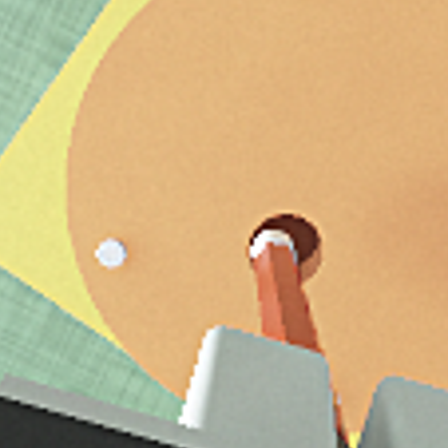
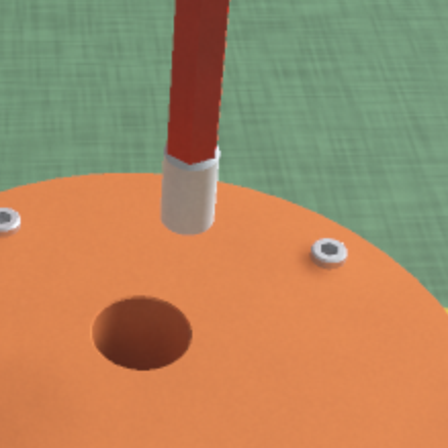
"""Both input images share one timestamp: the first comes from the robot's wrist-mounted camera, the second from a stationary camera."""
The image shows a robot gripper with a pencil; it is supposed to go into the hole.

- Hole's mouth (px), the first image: [286, 251]
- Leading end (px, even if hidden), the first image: [272, 249]
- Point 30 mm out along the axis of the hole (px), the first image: [289, 282]
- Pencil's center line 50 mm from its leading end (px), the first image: [283, 302]
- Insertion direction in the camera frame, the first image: [-0.02, -0.14, 0.99]
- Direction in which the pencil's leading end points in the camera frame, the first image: [-0.05, -0.11, 0.99]
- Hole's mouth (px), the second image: [140, 331]
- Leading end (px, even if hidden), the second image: [186, 221]
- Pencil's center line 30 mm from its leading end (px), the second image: [198, 52]
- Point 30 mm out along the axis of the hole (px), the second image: [149, 183]
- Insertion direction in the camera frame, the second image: [-0.01, 0.78, 0.62]
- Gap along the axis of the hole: 26 mm
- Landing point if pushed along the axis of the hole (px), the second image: [176, 348]
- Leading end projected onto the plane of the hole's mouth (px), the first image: [272, 224]
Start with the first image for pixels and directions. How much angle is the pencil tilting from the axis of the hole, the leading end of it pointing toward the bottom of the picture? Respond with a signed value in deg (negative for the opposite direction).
2
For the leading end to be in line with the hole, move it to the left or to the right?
Right
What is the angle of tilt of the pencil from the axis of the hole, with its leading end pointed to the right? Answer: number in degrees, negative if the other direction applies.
-2
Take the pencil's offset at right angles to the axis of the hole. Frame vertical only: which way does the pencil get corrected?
Toward the bottom
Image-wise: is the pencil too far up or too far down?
Too far up
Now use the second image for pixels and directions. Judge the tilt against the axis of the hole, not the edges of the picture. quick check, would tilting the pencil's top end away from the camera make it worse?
no
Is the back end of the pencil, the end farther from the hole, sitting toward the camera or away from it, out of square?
Toward the camera
